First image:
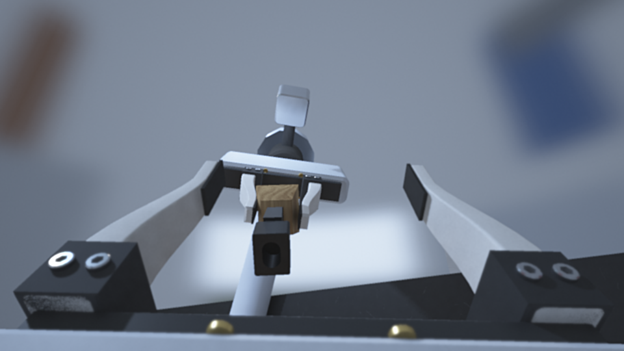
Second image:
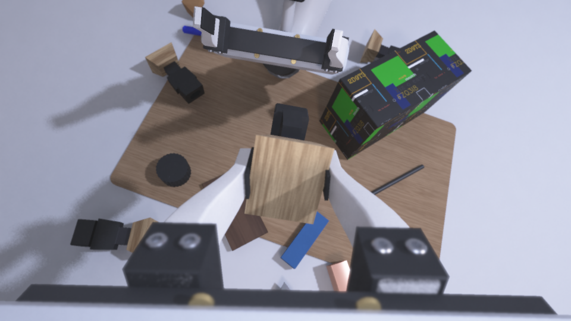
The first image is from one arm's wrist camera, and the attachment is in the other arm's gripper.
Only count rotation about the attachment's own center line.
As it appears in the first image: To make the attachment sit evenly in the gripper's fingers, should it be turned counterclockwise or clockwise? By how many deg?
clockwise, 9°
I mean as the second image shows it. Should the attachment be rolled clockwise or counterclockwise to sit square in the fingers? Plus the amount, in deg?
counterclockwise, 9°
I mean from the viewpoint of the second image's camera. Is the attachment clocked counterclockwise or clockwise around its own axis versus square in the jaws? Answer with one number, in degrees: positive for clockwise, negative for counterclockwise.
9
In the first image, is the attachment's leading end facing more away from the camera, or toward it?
toward
